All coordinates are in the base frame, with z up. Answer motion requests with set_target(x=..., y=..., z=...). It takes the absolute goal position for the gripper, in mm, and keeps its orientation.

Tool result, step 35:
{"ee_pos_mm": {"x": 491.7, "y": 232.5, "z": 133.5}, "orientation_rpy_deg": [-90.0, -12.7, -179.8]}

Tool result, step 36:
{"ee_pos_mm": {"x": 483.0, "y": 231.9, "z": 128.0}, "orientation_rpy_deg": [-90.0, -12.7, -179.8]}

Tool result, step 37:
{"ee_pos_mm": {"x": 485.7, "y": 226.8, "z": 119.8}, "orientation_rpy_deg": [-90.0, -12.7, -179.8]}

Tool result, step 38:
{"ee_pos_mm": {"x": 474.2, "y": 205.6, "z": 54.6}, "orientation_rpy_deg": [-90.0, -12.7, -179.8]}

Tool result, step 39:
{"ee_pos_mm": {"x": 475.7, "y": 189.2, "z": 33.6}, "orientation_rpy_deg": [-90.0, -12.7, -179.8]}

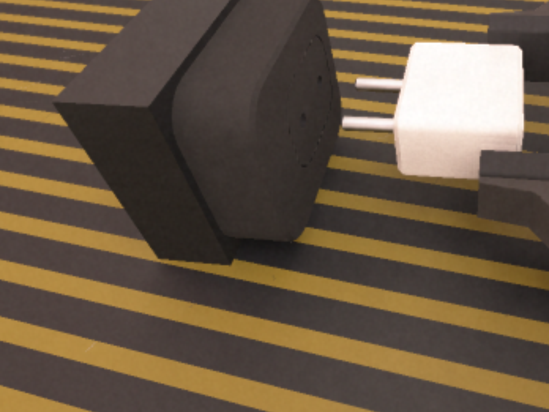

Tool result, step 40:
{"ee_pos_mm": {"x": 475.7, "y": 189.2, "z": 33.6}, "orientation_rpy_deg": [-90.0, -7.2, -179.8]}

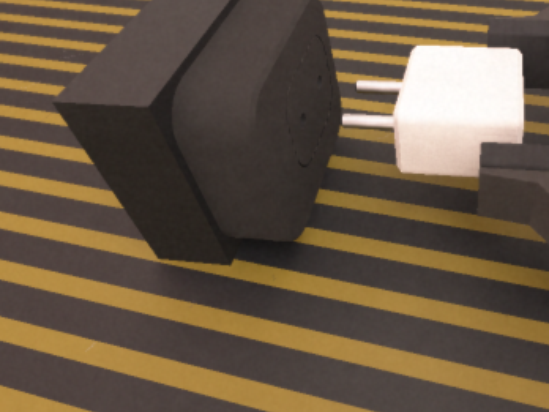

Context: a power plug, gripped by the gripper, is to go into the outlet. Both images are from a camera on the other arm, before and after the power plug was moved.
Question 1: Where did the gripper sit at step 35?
{"x": 491.7, "y": 232.5, "z": 133.5}
